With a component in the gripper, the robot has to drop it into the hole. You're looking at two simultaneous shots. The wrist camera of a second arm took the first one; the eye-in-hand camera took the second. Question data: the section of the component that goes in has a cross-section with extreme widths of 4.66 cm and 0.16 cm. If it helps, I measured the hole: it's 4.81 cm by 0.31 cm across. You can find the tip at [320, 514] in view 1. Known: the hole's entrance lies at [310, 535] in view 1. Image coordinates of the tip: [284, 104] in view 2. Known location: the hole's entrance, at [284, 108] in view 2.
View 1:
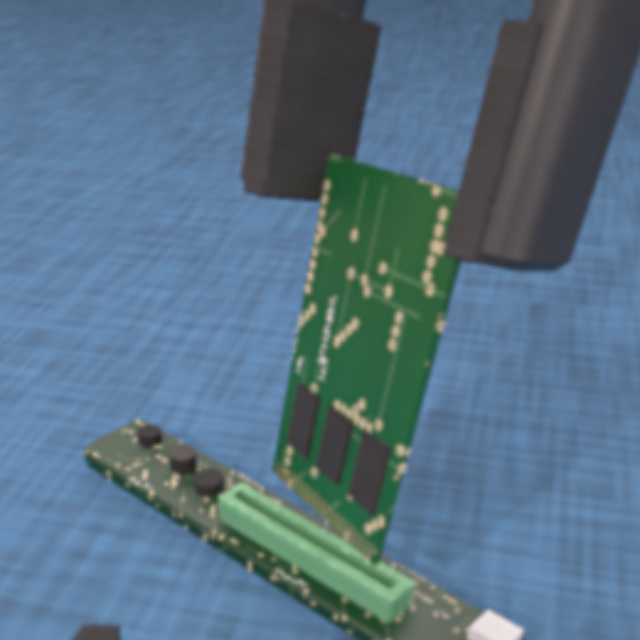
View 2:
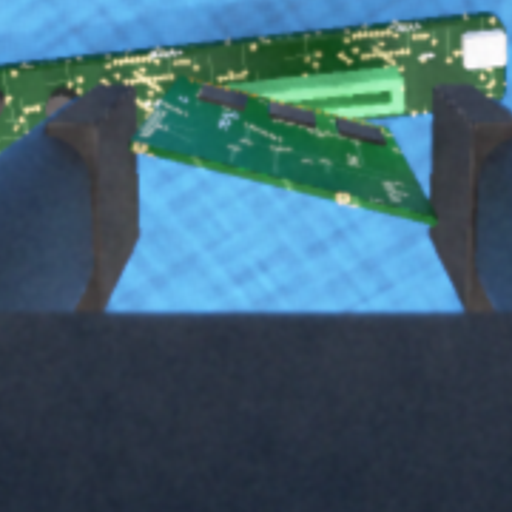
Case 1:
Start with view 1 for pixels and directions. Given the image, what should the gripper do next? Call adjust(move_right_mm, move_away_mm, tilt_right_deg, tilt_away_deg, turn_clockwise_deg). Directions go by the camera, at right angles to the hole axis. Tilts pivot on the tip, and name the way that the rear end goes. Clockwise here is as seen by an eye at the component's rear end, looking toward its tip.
adjust(-2.1, -2.4, -10, -13, -20)
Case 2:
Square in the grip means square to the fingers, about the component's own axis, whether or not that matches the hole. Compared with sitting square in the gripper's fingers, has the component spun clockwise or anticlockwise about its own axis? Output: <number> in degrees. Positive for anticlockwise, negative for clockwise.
-14
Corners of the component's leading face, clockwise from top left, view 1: [272, 472], [277, 471], [377, 564], [371, 564]
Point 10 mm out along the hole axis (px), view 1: [311, 500]
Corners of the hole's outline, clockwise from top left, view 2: [175, 114], [391, 90], [392, 103], [177, 126]
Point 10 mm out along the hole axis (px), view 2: [286, 129]
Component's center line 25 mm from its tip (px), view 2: [284, 126]
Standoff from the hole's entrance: 5 mm
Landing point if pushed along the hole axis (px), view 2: [283, 95]
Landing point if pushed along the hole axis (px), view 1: [320, 529]
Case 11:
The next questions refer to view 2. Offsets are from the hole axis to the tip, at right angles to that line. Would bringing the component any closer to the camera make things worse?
Yes
